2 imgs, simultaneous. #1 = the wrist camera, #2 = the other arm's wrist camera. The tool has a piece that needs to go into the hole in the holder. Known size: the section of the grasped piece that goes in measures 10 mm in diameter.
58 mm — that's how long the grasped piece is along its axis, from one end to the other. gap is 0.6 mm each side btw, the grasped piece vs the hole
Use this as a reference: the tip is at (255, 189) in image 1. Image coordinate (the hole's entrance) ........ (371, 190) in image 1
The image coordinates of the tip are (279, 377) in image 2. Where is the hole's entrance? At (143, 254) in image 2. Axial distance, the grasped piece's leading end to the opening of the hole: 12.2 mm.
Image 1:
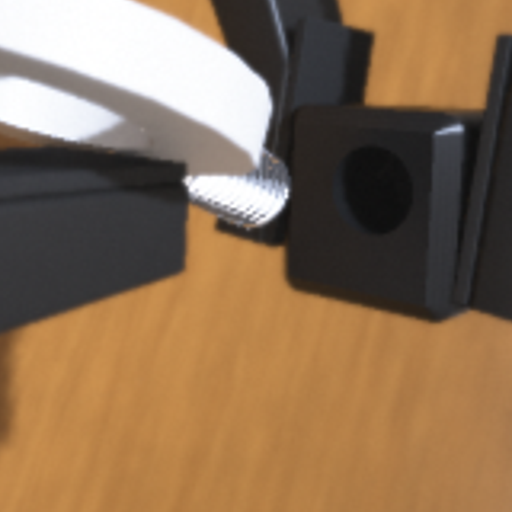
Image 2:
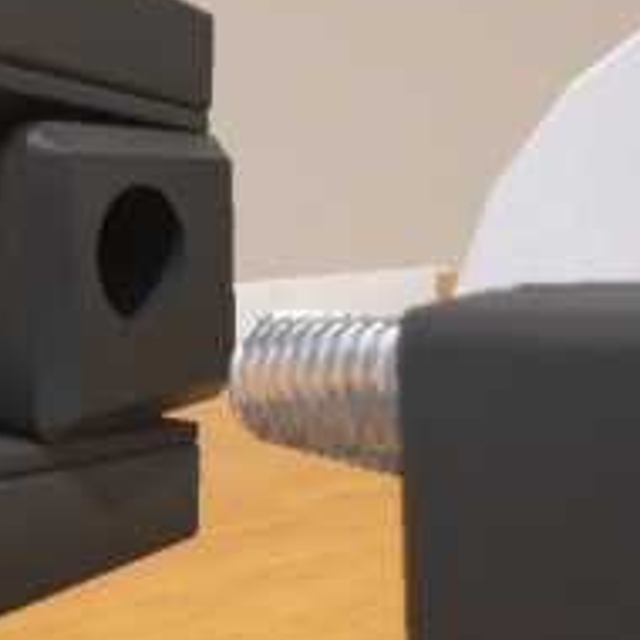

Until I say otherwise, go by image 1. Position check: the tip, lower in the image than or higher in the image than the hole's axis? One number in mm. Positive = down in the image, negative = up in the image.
-2

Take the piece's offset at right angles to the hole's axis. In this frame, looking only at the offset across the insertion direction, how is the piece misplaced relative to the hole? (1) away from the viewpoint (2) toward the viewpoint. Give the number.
1

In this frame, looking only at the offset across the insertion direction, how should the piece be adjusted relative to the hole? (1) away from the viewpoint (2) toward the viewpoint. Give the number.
2

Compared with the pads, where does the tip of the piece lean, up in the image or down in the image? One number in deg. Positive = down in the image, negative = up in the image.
19

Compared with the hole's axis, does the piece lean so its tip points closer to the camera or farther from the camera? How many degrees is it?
Farther, 6 degrees

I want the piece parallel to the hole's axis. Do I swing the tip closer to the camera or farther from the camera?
Closer

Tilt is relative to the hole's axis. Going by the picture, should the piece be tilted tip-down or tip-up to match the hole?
tip-up
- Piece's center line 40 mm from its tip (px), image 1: (24, 69)
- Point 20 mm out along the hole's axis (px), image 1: (279, 202)
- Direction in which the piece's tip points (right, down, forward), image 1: [0.61, 0.33, 0.72]
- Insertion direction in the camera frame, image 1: [0.69, 0.00, 0.72]
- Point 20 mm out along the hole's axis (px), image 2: (379, 255)
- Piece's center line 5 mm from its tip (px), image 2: (326, 384)
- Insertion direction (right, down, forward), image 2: [-0.78, -0.05, 0.63]
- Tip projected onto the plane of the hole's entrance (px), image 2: (147, 364)
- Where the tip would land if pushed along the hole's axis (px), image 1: (310, 183)
